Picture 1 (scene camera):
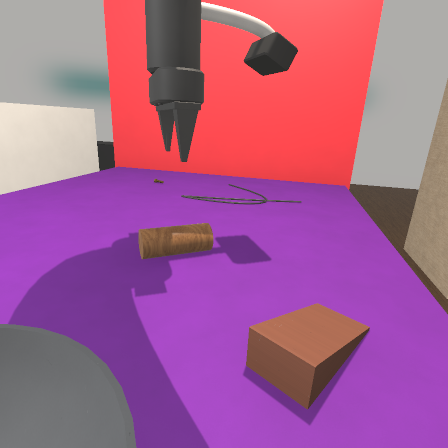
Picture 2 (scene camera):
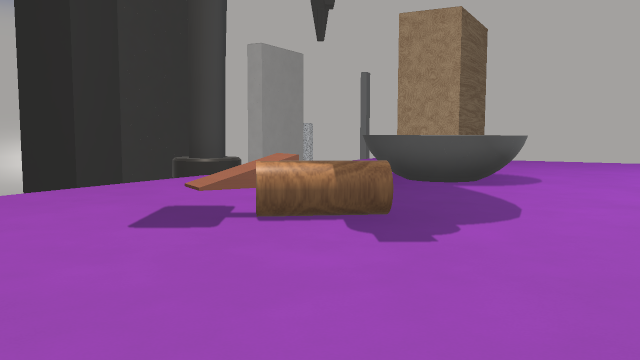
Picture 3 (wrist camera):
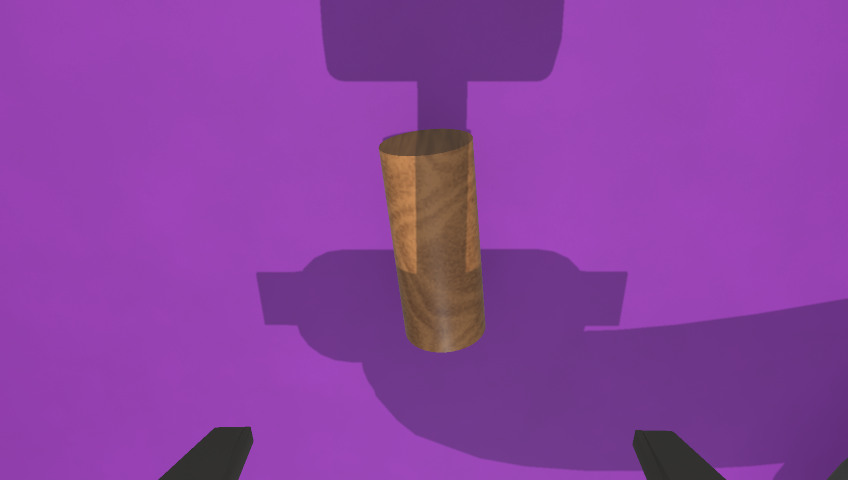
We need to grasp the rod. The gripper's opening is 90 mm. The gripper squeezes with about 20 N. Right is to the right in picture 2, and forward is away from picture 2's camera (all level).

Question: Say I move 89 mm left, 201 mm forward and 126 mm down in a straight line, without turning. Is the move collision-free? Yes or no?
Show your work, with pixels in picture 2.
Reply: Path of the gripper's tip: [324, 26] to [235, 191]
Height above the table: 118 mm to -7 mm
After 193 mm, a finger hits the plastic wedge at [256, 161].
Answer: No
